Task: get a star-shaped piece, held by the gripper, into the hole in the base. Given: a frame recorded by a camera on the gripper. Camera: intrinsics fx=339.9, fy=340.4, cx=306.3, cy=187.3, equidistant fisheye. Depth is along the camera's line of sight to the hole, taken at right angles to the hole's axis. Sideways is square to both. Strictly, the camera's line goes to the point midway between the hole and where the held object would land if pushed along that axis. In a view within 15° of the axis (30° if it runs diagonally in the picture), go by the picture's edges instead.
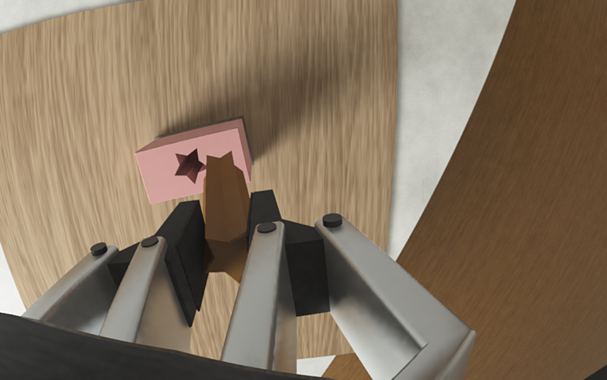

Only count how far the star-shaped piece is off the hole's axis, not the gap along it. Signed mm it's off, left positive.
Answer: -15.1 mm

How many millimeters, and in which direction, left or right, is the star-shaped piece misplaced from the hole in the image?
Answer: 15.1 mm, right

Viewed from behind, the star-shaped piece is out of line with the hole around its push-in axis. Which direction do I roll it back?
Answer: Counterclockwise

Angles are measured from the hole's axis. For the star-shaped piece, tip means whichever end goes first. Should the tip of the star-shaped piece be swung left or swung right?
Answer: It should be swung right.

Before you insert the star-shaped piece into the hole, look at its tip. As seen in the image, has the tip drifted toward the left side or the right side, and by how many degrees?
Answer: The left side, 9 degrees

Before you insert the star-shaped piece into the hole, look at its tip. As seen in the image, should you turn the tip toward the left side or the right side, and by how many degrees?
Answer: The right side, 9 degrees

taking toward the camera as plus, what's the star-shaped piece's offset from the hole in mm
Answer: +13.2 mm

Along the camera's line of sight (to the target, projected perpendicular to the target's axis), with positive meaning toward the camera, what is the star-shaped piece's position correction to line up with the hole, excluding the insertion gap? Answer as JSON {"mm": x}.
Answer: {"mm": -13.2}
